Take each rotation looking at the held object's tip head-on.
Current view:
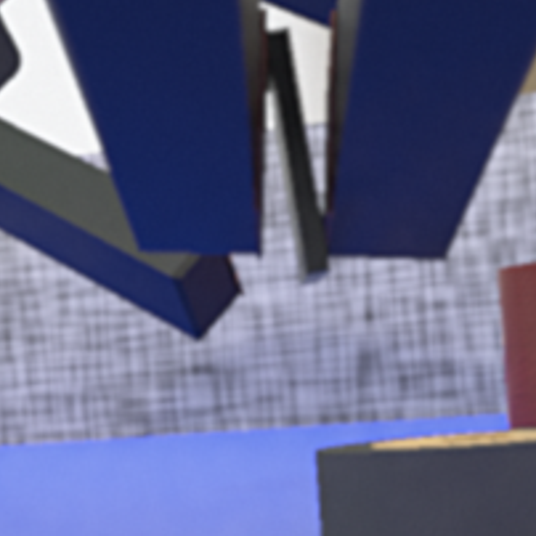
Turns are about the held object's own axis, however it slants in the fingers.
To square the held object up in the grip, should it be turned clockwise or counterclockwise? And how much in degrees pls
counterclockwise, 12 degrees
